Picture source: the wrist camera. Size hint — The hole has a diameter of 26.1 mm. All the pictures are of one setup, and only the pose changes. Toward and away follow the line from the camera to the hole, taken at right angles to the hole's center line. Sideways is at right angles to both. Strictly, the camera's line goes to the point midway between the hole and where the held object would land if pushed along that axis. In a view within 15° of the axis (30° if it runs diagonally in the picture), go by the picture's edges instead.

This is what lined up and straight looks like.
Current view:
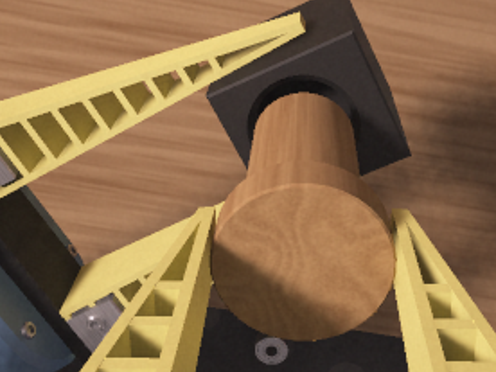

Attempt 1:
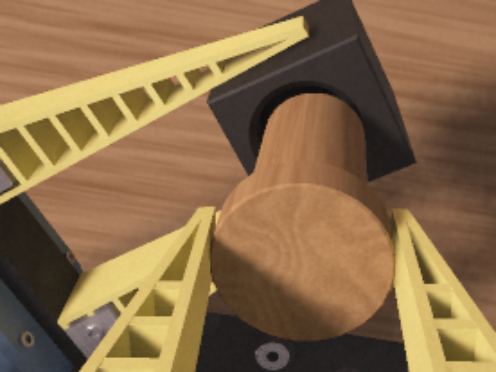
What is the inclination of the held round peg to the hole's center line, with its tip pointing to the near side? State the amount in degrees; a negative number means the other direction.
0

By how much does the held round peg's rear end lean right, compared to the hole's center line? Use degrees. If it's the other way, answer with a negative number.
-3

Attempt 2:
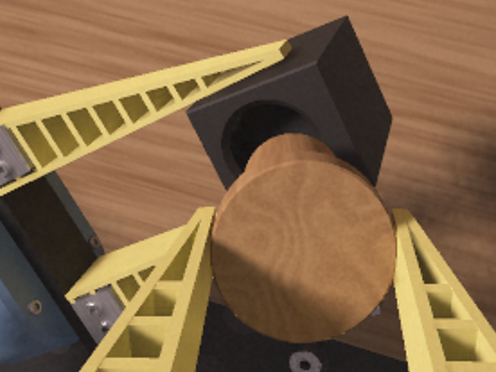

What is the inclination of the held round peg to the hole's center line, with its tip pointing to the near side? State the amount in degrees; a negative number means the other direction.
-19

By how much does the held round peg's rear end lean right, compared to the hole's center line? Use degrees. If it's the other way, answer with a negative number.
7

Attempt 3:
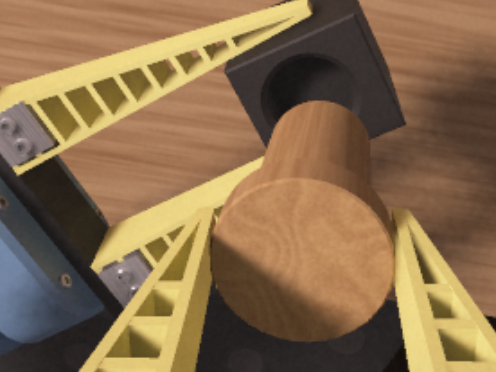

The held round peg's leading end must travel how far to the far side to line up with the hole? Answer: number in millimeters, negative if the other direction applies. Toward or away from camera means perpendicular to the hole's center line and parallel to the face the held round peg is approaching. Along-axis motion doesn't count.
0.1

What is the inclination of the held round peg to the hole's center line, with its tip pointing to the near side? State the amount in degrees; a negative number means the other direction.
-5

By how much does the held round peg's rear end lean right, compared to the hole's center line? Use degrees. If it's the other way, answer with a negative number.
-5
